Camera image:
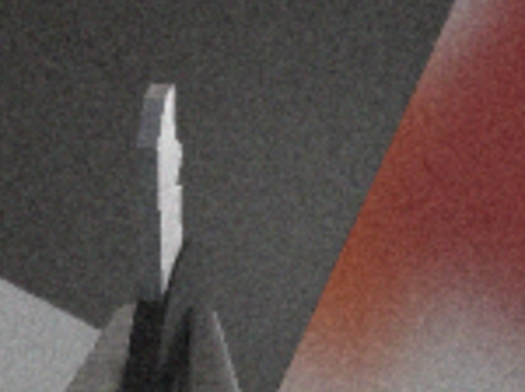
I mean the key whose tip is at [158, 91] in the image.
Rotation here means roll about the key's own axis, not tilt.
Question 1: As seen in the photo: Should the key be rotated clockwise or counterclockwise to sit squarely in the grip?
counterclockwise
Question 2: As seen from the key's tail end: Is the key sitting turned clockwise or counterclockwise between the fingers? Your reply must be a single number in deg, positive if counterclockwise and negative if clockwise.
7.4
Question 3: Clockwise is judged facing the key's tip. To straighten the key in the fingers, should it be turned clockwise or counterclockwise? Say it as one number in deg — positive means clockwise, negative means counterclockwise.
-7.4
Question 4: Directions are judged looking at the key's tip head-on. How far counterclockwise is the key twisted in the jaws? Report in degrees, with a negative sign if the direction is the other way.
-7.4
